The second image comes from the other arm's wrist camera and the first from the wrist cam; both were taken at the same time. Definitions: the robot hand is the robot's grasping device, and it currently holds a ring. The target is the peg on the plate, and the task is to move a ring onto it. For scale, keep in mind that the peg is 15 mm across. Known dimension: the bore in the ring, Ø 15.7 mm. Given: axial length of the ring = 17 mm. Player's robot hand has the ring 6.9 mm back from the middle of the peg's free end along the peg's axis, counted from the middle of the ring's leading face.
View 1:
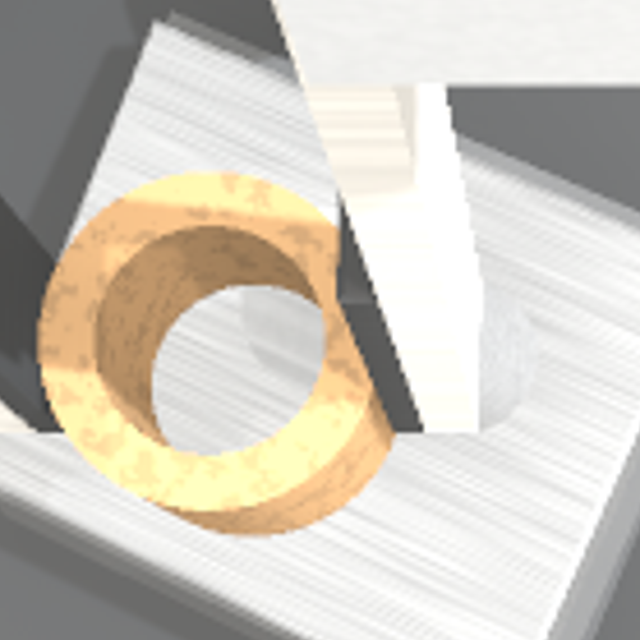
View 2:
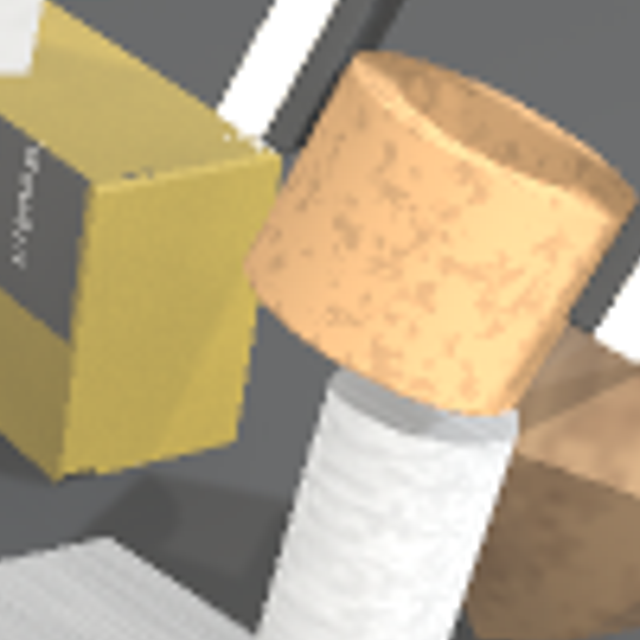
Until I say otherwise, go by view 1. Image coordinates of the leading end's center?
(254, 386)
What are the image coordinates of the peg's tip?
(328, 301)
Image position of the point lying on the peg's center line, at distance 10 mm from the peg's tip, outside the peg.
(280, 282)
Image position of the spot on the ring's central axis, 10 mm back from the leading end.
(228, 360)
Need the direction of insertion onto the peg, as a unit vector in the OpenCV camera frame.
[0.22, -0.04, 0.97]
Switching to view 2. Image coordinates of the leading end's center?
(379, 331)
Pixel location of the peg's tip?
(425, 401)
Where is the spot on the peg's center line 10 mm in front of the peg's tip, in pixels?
(462, 281)
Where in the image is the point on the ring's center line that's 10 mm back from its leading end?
(447, 214)
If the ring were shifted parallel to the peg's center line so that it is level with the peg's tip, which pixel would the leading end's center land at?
(355, 415)
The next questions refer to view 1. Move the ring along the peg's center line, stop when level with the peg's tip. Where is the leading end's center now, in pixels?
(288, 395)
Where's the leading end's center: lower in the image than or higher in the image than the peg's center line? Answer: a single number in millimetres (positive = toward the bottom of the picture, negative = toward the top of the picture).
8
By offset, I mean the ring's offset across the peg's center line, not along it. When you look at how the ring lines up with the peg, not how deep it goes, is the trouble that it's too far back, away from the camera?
Yes
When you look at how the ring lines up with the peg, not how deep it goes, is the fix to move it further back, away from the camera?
No
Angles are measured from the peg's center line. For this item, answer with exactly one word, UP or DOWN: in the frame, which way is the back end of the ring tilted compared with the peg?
UP
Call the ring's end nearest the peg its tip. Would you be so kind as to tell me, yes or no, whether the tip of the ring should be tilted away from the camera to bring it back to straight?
No
